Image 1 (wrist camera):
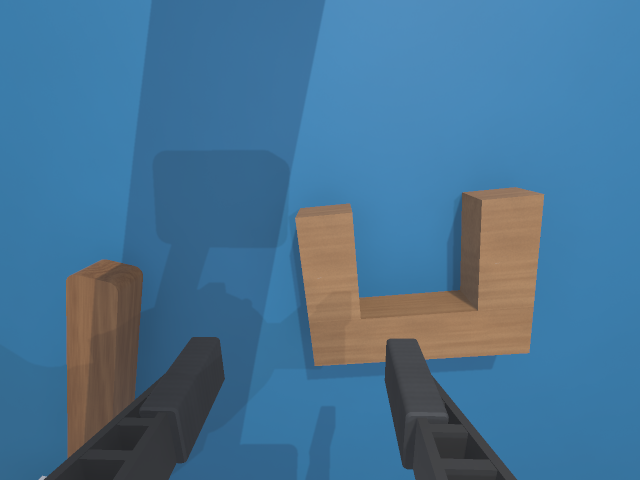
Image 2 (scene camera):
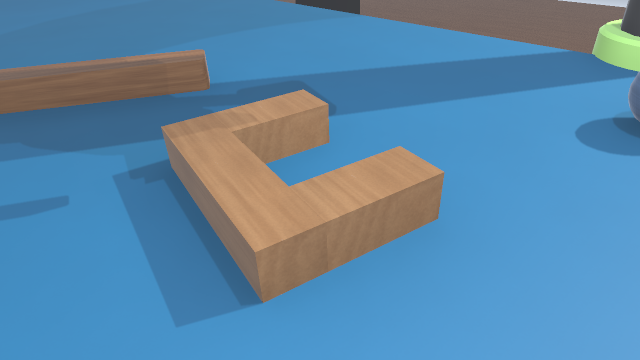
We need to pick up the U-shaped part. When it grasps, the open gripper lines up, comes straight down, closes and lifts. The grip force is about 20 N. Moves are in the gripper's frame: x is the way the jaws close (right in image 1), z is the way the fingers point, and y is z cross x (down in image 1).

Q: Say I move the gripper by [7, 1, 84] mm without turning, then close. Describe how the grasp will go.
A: It's held firmly, and lifts cleanly.
